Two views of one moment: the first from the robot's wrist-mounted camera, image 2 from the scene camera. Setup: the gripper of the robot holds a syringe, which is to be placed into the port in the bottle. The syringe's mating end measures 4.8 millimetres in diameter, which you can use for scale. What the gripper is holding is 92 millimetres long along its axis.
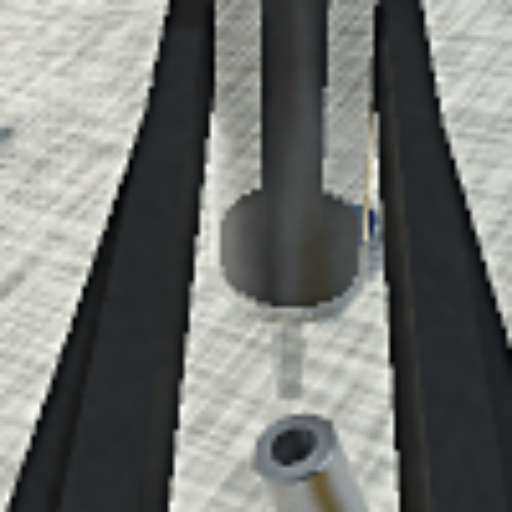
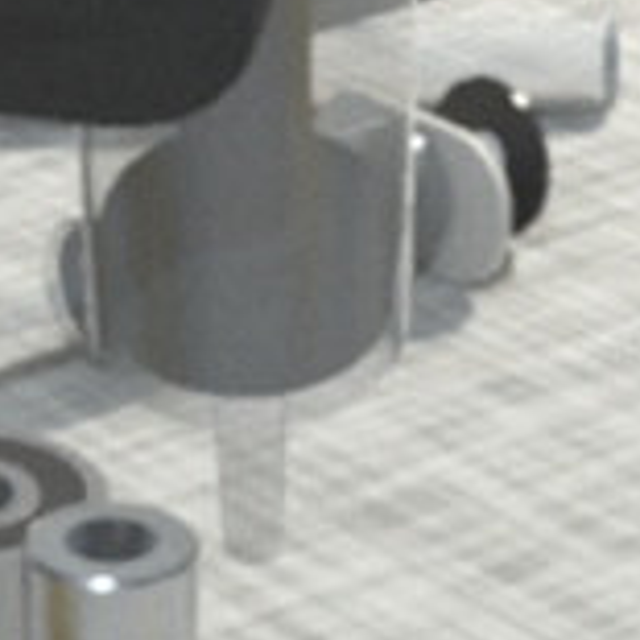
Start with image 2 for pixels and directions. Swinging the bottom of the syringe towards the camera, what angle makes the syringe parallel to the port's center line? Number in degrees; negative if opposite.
18.8
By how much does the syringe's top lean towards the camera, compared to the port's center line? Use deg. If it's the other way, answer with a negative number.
18.8
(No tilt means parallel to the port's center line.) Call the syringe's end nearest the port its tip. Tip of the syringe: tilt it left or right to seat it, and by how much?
Left by 2.2°
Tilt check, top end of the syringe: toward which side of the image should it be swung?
Right
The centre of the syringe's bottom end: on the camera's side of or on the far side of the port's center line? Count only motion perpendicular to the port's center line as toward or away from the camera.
camera's side
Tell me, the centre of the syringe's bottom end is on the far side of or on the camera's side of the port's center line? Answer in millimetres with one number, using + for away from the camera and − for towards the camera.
-1.5
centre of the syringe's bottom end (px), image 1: (286, 390)
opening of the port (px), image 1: (293, 445)
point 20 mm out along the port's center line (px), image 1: (242, 335)
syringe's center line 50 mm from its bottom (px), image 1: (293, 67)
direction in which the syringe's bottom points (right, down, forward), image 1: [-0.01, 0.86, 0.51]
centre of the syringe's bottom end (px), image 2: (253, 543)
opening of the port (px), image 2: (111, 540)
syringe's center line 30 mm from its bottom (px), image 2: (246, 184)
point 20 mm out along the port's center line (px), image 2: (112, 250)
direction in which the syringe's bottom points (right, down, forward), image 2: [0.04, 0.60, 0.80]
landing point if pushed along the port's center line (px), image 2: (252, 553)
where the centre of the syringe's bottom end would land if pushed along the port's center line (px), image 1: (288, 394)
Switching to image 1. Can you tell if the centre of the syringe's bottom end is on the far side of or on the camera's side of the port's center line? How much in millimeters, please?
far side, 8.9 mm
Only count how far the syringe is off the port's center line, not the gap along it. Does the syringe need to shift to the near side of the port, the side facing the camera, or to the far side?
near
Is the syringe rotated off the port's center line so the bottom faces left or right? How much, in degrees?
left, 18.5°
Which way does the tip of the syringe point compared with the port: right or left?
Left
